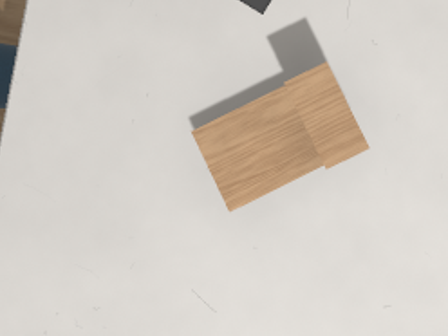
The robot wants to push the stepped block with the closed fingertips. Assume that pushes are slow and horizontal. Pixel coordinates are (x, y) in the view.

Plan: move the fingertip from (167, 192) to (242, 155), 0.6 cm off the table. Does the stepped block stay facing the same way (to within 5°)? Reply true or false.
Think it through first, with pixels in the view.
In the view, it goes mostly right.
The center of mass is at (298, 128).
The push's line passes through the center of mass.
Pushing right, through the center of mass, slides it with almost no turn.
Answer: true
